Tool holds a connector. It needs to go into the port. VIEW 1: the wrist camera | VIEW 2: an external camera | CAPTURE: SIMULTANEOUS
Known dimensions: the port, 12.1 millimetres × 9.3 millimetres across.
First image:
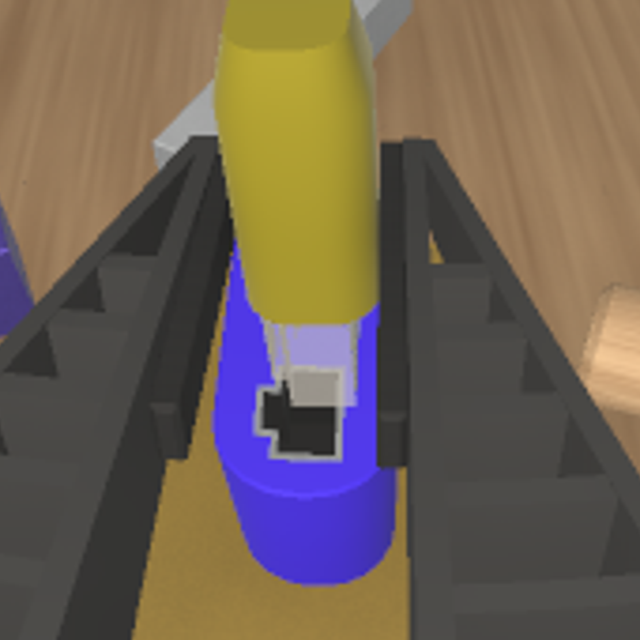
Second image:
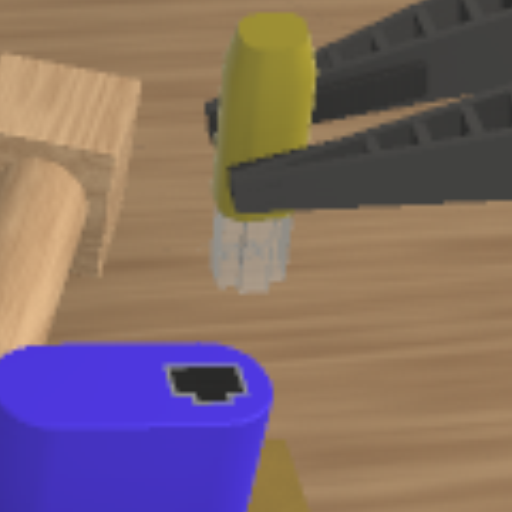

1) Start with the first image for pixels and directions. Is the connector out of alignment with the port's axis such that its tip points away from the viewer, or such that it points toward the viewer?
toward
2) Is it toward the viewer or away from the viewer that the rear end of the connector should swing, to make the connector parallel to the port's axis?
toward
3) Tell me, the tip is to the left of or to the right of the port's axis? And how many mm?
2.7 mm right
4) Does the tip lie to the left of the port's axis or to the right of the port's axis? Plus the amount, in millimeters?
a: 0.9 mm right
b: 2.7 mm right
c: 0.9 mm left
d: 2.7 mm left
b
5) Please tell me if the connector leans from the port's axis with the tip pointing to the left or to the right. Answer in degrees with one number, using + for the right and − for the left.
1
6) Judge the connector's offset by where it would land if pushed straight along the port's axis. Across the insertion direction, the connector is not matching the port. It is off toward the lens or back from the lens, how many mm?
Toward the lens, 4.8 mm.
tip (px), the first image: [326, 364]
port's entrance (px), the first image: [308, 412]
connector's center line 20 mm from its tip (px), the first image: [311, 239]
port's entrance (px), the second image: [206, 380]
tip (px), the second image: [247, 273]
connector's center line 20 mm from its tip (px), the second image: [258, 173]
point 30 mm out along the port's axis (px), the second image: [236, 233]
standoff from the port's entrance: 19.9 mm
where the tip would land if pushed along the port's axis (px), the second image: [226, 368]
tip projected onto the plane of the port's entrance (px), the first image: [333, 443]
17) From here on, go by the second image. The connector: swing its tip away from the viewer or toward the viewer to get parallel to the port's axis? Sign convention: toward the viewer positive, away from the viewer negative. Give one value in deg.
4
